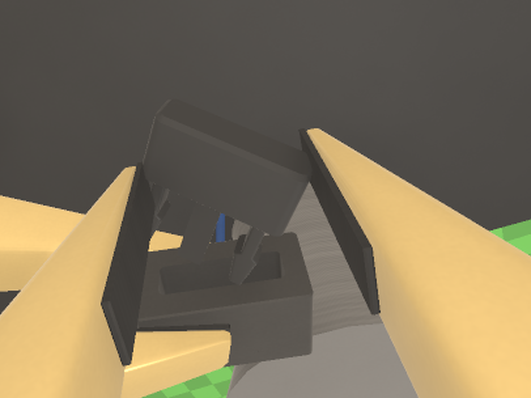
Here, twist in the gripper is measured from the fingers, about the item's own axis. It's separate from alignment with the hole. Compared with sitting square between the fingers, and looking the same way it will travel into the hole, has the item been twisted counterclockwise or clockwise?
clockwise
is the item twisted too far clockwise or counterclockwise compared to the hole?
clockwise
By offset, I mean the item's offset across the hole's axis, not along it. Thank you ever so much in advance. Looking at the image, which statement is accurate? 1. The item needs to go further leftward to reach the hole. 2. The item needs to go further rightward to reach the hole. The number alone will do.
2
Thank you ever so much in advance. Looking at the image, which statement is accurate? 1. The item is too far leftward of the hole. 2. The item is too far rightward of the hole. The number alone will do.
1
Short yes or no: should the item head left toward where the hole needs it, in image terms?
No
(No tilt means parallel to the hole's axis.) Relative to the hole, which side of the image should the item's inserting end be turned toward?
Right
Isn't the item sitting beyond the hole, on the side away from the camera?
Yes
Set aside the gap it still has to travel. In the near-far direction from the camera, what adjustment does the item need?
Move it nearer the camera.
